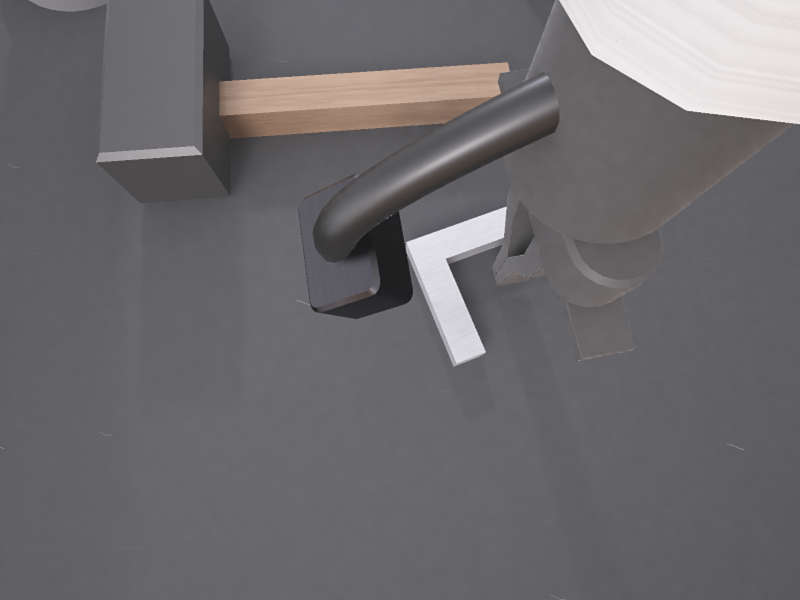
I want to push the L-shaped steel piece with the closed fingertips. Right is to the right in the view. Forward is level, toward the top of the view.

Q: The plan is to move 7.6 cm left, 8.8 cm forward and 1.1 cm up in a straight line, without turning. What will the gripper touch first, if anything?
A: The L-shaped steel piece
